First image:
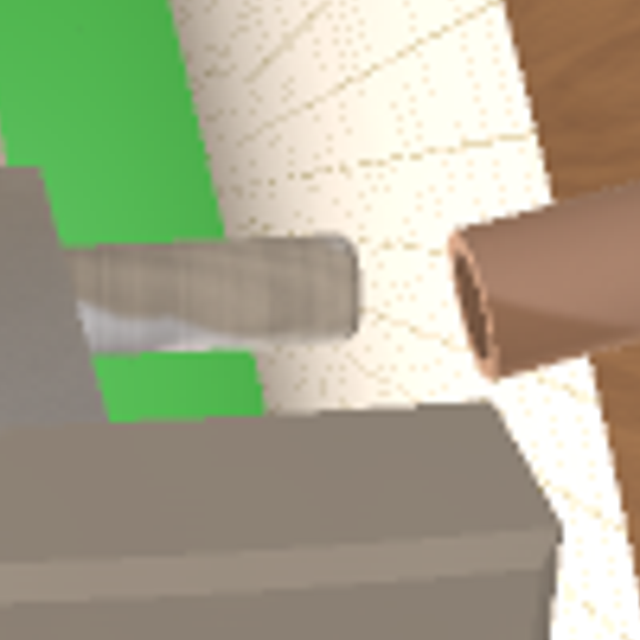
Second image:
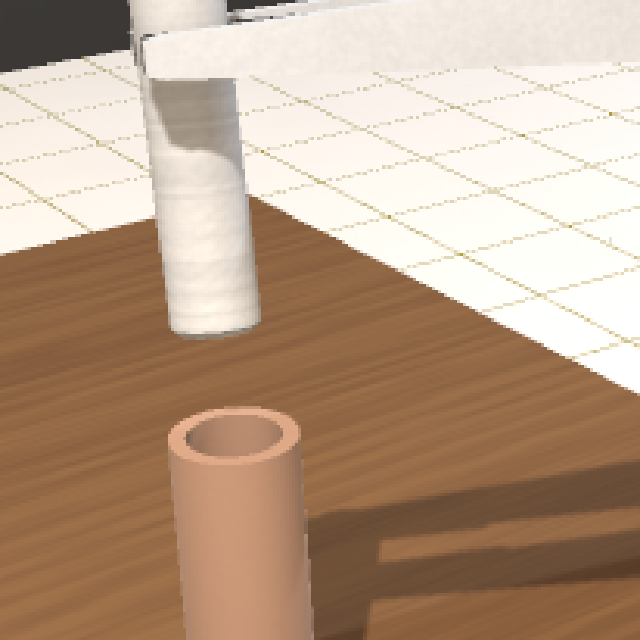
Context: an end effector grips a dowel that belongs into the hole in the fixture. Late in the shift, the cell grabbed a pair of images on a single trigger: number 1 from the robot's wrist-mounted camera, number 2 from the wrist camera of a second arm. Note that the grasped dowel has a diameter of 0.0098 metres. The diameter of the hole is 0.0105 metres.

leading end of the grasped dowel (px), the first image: (353, 287)
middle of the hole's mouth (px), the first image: (471, 306)
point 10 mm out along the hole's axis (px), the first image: (366, 333)
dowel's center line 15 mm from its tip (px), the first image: (186, 296)
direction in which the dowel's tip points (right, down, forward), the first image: [1.00, -0.04, 0.03]
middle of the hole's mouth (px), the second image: (234, 435)
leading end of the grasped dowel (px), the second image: (216, 331)
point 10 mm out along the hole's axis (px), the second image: (227, 350)
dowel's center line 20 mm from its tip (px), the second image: (194, 143)
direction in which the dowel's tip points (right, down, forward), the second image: [0.08, 0.95, 0.31]
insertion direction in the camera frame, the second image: [0.01, 0.87, 0.49]
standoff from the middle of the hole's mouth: 10 mm
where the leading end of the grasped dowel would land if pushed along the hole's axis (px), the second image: (224, 418)
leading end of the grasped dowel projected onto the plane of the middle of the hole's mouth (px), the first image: (463, 259)

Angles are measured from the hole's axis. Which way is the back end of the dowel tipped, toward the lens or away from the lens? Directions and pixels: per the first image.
Toward the lens

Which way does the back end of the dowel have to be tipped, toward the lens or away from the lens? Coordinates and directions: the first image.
Away from the lens

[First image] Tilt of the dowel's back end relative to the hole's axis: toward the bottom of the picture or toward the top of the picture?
up

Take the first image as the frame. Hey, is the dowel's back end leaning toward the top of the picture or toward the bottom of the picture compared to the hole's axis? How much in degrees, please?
up, 11°

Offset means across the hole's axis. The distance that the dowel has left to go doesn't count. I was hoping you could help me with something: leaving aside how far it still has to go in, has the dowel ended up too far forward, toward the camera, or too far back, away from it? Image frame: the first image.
forward

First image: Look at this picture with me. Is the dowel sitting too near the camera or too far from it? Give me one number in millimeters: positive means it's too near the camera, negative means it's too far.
+2 mm
